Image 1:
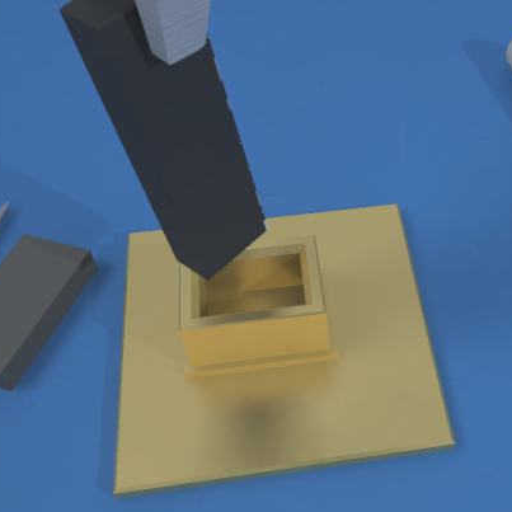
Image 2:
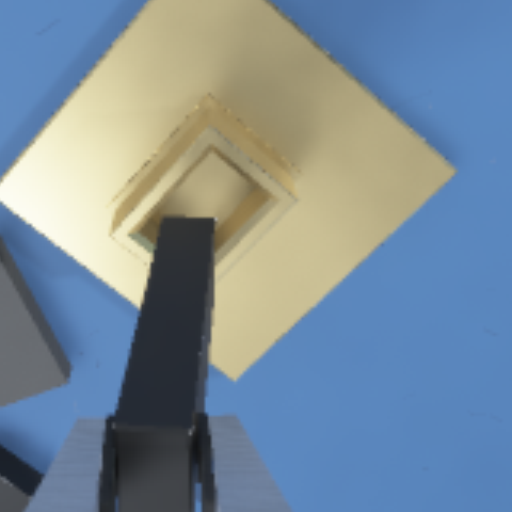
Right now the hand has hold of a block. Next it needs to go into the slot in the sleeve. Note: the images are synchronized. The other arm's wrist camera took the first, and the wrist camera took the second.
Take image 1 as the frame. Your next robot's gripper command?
Tilt the block's back end 5.4° right, pivoting on its tip. Roll it 41.2° clockwise, as seen from its back end. Move the block 4.7 mm right. Then push it straight in.
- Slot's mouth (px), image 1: (250,279)
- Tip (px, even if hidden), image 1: (223,246)
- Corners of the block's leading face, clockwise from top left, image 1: (180,261), (237,214), (265,231), (208,280)
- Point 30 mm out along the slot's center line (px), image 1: (232,197)
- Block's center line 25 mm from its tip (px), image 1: (194,171)
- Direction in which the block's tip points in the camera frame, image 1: [0.08, 0.60, 0.79]
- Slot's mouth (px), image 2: (202,218)
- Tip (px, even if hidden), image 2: (189,257)
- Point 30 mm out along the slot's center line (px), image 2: (203,274)
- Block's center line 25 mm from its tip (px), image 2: (179,318)
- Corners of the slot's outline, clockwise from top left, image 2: (211,153), (269,201), (193,279), (136,234)
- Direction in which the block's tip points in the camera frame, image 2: [0.11, -0.42, 0.90]
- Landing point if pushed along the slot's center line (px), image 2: (189,231)
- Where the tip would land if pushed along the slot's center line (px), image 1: (232,282)

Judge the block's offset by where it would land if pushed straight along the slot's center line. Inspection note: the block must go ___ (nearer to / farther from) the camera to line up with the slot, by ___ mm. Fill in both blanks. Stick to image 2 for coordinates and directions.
Nearer to, 3.6 mm

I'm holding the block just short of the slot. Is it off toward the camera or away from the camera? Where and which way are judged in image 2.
It's off away from the camera.
